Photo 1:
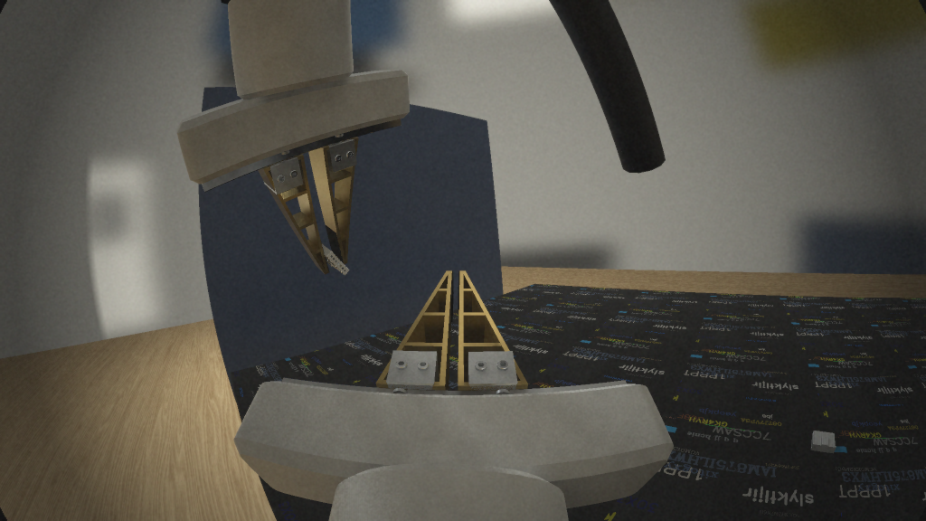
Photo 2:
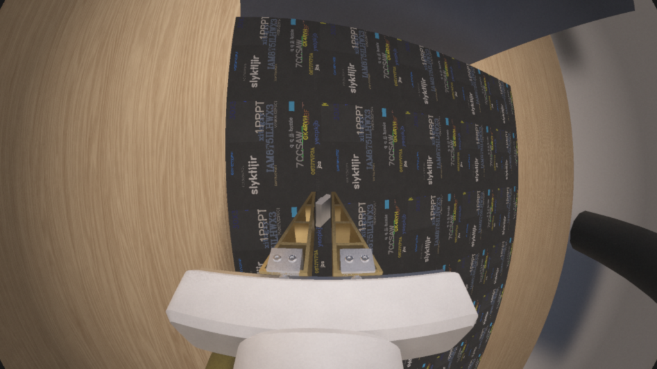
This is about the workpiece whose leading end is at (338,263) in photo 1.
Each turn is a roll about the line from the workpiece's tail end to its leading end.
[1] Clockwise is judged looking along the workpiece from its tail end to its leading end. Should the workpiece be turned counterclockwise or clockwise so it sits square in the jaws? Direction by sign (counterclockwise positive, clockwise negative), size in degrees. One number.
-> 23.0

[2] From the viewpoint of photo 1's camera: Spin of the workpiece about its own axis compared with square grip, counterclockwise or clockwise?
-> Counterclockwise
